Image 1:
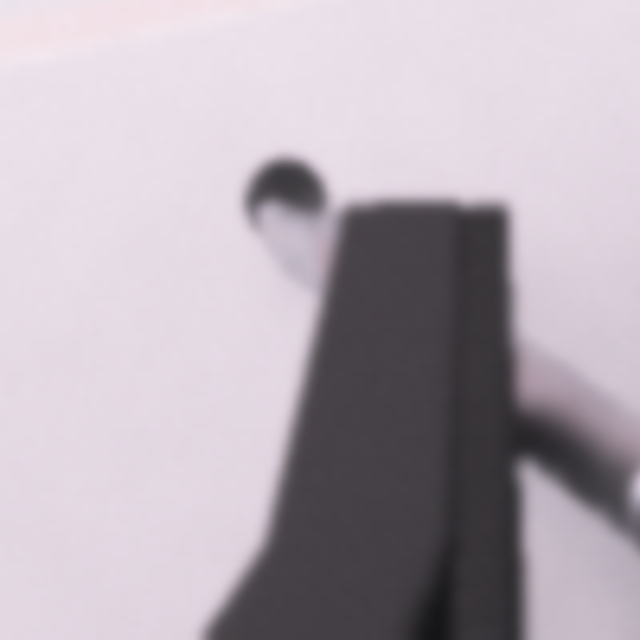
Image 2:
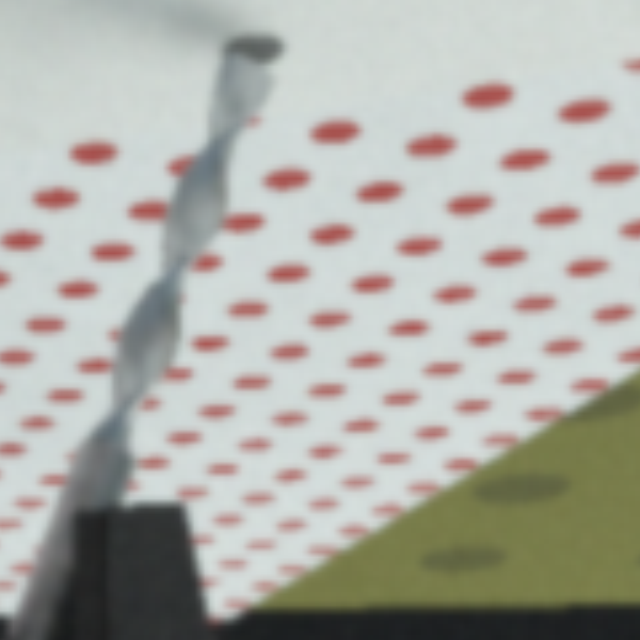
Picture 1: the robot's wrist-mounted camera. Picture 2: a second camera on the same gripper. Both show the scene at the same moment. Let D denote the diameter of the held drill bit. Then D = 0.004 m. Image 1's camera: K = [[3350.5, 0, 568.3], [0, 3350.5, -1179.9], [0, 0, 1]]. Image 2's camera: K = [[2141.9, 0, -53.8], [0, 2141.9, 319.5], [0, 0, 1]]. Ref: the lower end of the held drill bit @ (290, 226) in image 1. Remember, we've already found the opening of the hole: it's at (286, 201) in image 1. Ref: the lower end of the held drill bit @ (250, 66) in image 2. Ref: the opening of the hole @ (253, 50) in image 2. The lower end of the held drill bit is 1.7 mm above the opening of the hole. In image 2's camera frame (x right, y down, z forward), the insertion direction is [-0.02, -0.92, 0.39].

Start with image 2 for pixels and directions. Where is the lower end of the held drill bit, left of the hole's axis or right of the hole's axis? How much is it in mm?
left, 0.3 mm

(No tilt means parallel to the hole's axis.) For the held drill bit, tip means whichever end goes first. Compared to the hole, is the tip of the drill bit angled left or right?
Right.

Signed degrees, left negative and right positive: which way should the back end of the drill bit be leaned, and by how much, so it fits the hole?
+22°

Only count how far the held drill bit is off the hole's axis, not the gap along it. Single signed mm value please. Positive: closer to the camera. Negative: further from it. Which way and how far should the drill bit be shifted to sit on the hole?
-0.9

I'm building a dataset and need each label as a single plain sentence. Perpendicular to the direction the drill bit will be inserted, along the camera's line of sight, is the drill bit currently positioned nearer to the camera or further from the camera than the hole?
It is positioned nearer to the camera.

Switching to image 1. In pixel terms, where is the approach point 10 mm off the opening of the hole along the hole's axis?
(265, 249)

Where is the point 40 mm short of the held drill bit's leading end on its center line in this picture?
(569, 429)

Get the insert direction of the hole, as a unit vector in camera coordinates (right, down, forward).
[0.02, 0.17, 0.98]

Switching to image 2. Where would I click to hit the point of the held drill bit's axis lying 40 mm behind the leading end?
(48, 616)

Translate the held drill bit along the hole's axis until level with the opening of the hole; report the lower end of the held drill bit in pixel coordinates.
(248, 44)

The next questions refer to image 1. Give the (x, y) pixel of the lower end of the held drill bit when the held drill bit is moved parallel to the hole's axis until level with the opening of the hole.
(293, 218)

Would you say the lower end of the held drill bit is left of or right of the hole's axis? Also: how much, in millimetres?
right, 0.4 mm

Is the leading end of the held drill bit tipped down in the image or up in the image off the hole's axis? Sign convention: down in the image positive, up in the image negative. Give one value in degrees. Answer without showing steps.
1

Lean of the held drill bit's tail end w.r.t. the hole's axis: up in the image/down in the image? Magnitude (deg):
up, 1°
